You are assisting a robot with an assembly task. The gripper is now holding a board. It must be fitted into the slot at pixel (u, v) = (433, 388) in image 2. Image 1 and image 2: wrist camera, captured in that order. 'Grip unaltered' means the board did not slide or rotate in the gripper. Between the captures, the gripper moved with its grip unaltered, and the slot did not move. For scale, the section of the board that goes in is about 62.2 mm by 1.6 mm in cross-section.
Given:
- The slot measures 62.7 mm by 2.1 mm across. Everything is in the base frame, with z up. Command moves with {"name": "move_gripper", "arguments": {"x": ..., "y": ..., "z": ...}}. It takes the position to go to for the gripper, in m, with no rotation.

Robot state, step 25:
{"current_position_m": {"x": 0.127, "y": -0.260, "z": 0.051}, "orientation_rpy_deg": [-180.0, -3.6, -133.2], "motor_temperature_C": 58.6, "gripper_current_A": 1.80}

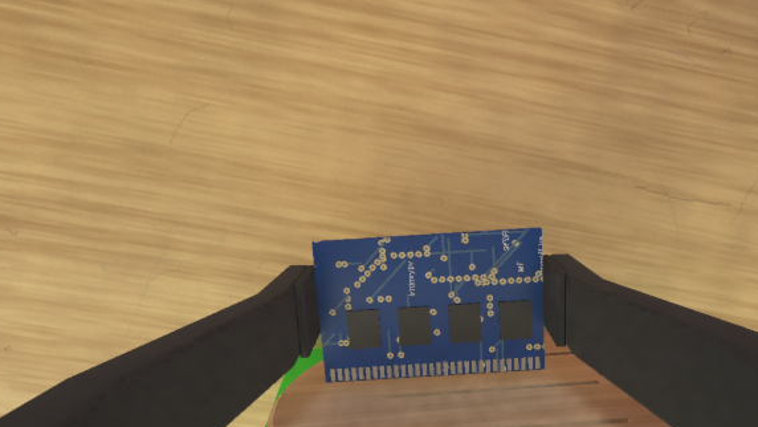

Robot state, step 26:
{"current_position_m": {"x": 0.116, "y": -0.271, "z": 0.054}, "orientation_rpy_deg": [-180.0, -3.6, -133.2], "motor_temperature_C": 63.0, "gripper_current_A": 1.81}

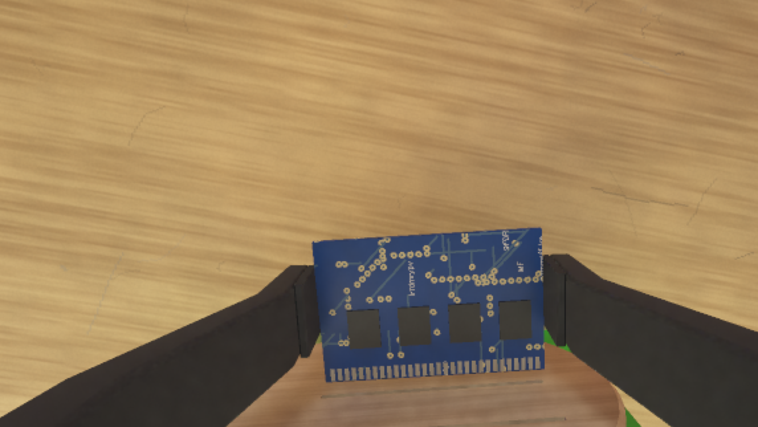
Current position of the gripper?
{"x": 0.116, "y": -0.271, "z": 0.054}
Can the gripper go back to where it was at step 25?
{"name": "move_gripper", "arguments": {"x": 0.127, "y": -0.260, "z": 0.051}}
